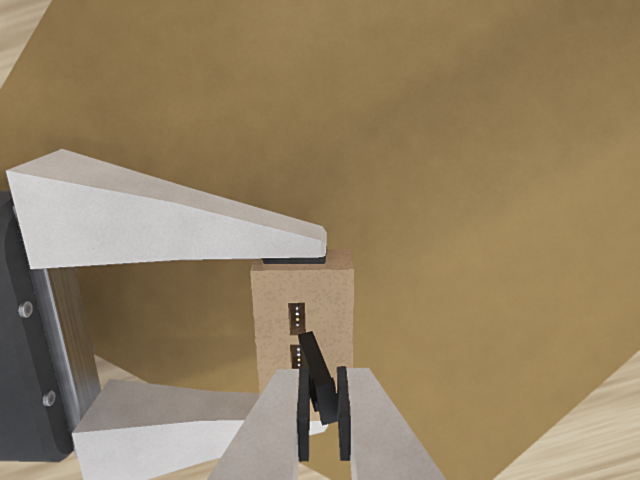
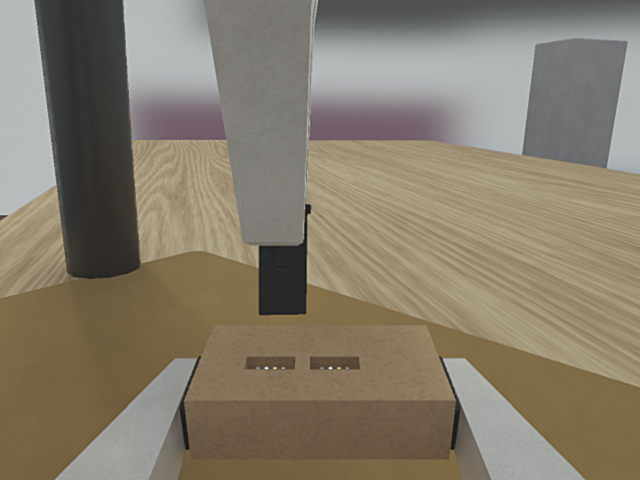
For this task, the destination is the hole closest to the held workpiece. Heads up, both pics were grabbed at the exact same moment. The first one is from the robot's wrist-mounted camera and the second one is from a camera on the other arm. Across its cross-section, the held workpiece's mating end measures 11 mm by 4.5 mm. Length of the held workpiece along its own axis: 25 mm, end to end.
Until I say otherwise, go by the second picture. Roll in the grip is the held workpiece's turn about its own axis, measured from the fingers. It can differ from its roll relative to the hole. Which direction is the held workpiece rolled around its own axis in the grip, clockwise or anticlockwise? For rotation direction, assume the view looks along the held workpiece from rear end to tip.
Anticlockwise
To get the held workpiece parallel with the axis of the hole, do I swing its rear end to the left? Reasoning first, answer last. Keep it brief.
Tip at (282, 312)
10 mm back along its center line: (282, 270)
If it were straight, that would be at (281, 273)
The difference has a component of 1.7 px to the right
At about 4.36 px/mm, that's 1.7 / 4.36 = 0.4 mm
Its rear end leans asin(0.4 / 10) = 2° that way, so its tip points to the left
Answer: Yes
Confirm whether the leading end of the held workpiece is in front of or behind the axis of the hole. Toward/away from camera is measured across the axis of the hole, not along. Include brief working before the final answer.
The second picture: tip at (282, 312), hole at (270, 362)
The first picture: tip at (307, 347), hole at (297, 319)
Let g be the gap along the axis, d the offset away from the second picture's camera, and s the offset to the right in the second picture
s ≈ 3.2 mm
In the second picture it looks 11.3 mm out along the axis: 0.83 g + 0.56 d - 0.01 s = 11.3
In the first picture it looks 3.7 mm across the axis (right is positive): 0.98 d + 0.19 s = 3.7
Solving: g = 11.5 mm, d = 3.2 mm
Answer: Behind
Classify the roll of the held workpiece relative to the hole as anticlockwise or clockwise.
Anticlockwise
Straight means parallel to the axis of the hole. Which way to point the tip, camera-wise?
Away from the camera.
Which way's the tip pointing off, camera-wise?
Toward the camera.
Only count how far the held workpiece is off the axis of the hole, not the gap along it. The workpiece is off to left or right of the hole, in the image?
Right
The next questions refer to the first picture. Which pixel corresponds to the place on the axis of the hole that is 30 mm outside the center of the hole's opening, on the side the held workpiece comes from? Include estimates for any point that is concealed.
(292, 378)
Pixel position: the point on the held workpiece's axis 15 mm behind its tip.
(319, 378)
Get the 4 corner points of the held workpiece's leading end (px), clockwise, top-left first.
(297, 333), (312, 330), (317, 360), (302, 364)
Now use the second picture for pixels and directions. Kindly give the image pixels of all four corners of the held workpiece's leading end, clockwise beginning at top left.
(258, 310), (304, 309), (306, 314), (258, 315)
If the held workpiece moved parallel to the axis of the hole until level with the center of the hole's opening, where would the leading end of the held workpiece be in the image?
(283, 354)
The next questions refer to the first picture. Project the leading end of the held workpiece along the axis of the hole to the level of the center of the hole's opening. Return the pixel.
(308, 326)
